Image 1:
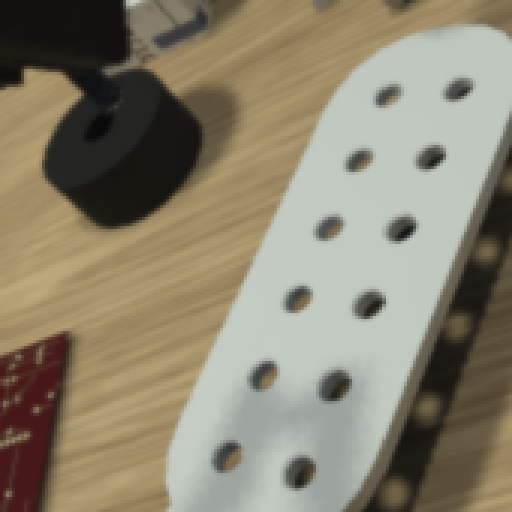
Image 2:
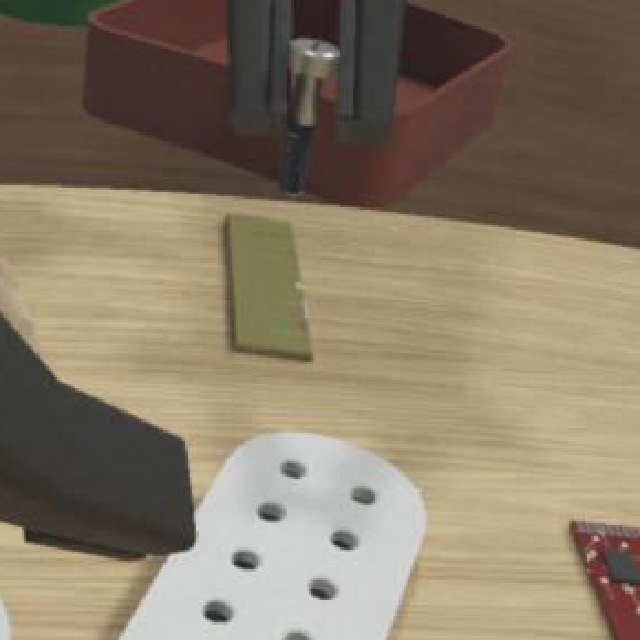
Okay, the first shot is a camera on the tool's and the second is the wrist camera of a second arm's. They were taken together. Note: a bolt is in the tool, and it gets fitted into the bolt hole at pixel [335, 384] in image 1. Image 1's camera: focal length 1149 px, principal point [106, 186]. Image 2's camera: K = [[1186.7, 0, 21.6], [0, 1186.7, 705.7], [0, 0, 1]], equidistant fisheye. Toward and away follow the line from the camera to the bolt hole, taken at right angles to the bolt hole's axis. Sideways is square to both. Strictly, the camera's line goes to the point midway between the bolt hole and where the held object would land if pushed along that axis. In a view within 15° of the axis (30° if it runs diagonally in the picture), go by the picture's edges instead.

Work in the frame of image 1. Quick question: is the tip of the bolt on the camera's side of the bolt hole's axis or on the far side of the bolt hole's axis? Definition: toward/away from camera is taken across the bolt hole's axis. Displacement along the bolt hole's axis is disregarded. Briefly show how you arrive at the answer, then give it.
Image 1: tip at [111, 101], bolt hole at [335, 384]
Image 2: tip at [290, 190], bolt hole at [270, 511]
Let g be the gap along the axis, d the offset away from image 1's camera, and s the offset downward in image 1
s ≈ -6.4 mm
In image 1 it looks 42.8 mm out along the axis: 0.7 g + 0.71 d + 0.02 s = 42.8
In image 2 it looks 50.7 mm out along the axis: 0.77 g - 0.39 d + 0.5 s = 50.7
Solving: g = 67.1 mm, d = -5.7 mm
Answer: camera's side
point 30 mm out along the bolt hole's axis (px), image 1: [226, 280]
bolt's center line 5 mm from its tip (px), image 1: [86, 75]
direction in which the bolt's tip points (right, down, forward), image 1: [0.62, 0.59, 0.52]
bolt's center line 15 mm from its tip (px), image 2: [305, 104]
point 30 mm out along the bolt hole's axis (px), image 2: [301, 384]
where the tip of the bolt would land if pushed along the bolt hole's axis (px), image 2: [226, 504]
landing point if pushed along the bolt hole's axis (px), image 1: [384, 374]

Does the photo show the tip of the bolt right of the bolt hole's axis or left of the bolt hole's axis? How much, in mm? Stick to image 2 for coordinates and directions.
8.6 mm left

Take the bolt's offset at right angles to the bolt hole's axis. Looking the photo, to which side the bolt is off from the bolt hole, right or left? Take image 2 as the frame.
Left
